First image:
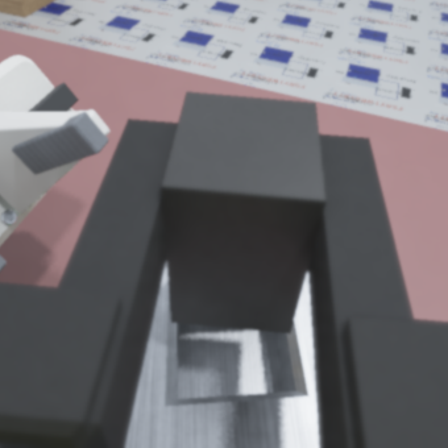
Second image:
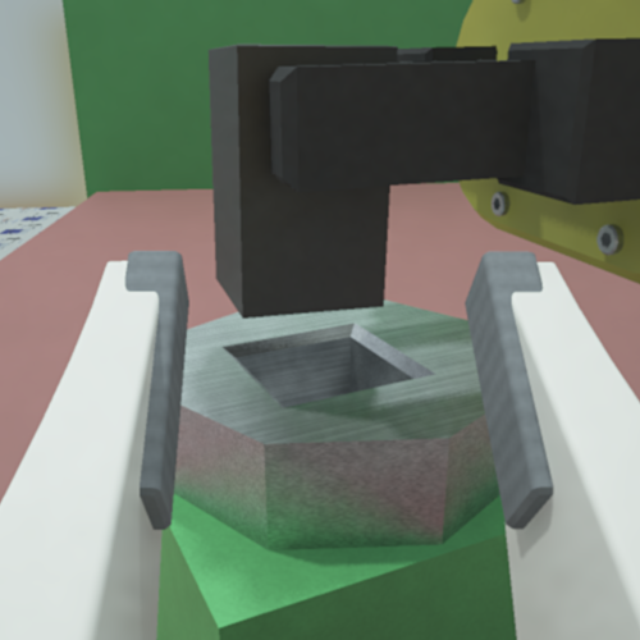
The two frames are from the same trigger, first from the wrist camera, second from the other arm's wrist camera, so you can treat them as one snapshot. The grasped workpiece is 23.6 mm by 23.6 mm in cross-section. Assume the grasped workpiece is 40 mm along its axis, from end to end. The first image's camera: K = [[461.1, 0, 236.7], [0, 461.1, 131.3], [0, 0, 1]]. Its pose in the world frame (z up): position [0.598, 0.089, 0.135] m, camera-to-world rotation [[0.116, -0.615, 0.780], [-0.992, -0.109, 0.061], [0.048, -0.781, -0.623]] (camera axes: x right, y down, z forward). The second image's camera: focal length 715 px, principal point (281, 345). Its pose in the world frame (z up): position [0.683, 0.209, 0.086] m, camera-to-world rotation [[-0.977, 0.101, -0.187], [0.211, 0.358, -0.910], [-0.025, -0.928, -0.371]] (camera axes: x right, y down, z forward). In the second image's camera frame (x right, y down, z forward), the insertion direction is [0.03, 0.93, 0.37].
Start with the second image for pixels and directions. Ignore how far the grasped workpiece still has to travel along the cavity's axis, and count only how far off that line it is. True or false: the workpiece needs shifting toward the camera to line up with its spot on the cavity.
False

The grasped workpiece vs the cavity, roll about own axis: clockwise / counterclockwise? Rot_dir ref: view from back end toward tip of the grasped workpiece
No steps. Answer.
Clockwise

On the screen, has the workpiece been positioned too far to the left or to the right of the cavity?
It has been positioned too far to the left.

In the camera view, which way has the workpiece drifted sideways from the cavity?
To the left

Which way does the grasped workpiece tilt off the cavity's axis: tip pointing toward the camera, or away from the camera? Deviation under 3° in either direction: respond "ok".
ok
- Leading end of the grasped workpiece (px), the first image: (235, 275)
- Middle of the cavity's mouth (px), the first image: (232, 331)
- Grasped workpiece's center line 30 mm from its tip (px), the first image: (243, 179)
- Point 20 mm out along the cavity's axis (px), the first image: (236, 280)
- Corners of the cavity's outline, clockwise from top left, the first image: (177, 284), (279, 280), (297, 386), (174, 395)
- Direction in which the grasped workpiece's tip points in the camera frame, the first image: [-0.05, 0.76, 0.65]
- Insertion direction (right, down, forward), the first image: [-0.05, 0.78, 0.62]
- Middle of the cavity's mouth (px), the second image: (323, 359)
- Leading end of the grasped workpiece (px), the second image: (294, 292)
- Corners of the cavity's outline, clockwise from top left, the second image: (235, 348), (350, 327), (420, 372), (288, 400)
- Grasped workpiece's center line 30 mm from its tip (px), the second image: (295, 112)
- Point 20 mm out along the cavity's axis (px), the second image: (322, 253)
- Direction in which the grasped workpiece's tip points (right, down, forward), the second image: [0.00, 0.93, 0.36]
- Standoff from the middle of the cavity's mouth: 14 mm
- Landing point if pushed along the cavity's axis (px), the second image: (296, 364)
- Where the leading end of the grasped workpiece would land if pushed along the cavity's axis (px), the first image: (232, 309)

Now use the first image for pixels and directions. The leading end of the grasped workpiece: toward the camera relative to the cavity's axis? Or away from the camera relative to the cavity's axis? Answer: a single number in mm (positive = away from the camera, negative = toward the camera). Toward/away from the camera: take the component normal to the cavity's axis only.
5

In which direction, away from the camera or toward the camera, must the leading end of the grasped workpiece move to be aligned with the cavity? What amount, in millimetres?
Toward, 5 mm
